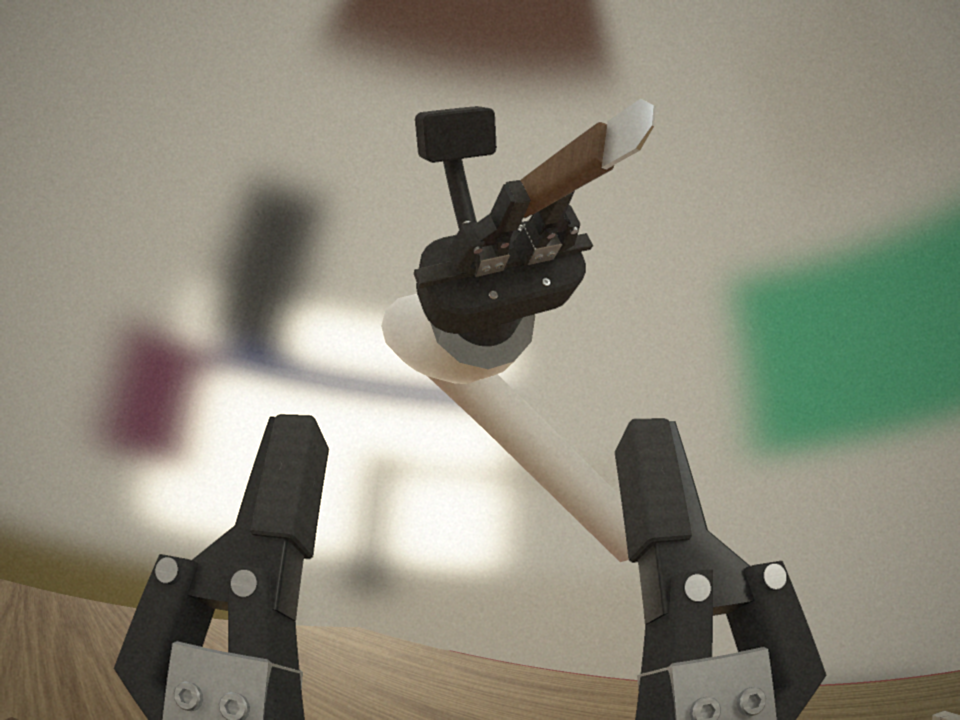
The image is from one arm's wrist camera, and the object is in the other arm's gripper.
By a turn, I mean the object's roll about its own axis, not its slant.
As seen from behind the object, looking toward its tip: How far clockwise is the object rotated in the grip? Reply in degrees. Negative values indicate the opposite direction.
-26
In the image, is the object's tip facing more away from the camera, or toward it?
toward
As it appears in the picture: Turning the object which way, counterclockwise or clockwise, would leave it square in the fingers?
counterclockwise
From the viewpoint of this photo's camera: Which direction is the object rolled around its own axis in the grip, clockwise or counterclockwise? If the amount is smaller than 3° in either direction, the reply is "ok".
clockwise
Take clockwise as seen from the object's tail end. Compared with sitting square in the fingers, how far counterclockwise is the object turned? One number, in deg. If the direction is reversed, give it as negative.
26
